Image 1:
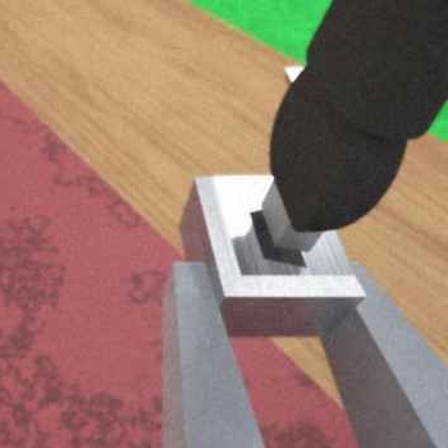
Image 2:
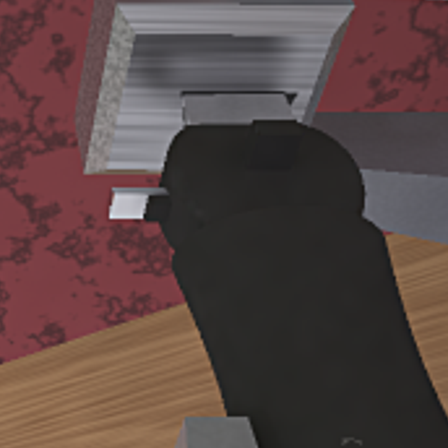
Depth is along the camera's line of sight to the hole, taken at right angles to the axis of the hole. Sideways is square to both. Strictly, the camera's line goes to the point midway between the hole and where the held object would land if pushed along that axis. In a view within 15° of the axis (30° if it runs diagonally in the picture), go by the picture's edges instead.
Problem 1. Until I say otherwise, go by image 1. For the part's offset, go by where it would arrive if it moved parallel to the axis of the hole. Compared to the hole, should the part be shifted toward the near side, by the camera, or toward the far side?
Toward the near side, 1.7 mm.

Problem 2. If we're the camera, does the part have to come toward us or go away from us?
toward us

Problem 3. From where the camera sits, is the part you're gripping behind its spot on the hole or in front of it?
Behind

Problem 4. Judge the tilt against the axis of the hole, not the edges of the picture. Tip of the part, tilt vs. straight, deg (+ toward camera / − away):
-1.6°

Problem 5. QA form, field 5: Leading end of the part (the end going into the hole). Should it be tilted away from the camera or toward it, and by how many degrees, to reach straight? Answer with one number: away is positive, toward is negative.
-1.6°

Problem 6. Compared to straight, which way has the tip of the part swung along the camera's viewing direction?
Away from the camera
